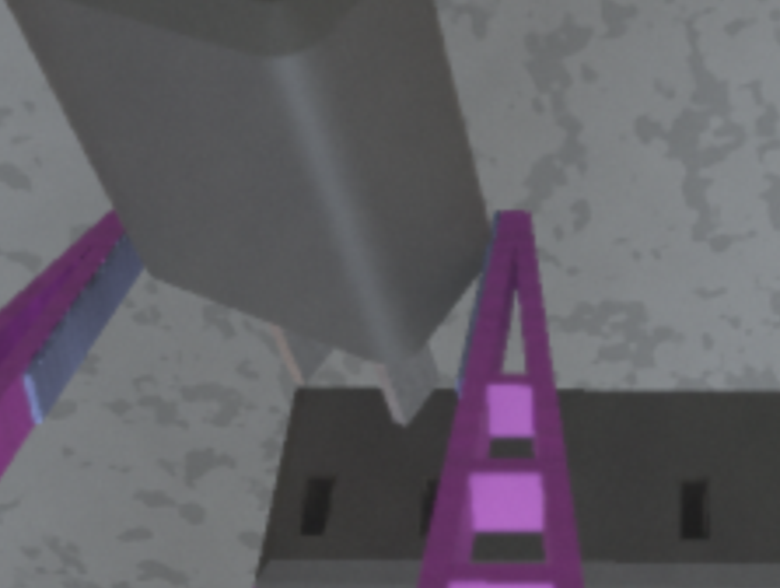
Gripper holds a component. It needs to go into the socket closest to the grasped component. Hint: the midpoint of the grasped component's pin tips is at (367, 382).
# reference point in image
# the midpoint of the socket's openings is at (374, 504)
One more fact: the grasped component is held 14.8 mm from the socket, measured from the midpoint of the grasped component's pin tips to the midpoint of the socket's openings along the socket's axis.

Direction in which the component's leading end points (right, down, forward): [0.09, 0.66, 0.75]
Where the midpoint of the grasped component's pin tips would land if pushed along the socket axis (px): (386, 464)
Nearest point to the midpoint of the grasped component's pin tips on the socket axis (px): (354, 423)
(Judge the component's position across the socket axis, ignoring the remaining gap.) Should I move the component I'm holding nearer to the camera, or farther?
I should move it nearer.
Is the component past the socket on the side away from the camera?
Yes
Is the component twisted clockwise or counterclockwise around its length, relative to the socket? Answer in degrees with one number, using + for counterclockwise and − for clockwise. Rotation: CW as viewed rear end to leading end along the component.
-27
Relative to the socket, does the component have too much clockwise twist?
Yes.
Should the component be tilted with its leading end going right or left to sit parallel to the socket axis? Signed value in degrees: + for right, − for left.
-5
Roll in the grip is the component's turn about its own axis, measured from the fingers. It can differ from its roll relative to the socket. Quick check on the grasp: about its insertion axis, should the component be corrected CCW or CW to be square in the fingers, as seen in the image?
CCW
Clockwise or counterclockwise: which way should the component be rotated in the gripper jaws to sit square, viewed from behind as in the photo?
Counterclockwise
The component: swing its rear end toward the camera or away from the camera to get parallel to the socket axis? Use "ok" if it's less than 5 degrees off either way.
ok
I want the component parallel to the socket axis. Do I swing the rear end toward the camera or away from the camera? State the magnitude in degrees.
Toward, 2 degrees
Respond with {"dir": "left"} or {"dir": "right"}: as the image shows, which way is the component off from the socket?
{"dir": "right"}
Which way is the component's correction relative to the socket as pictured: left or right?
Left
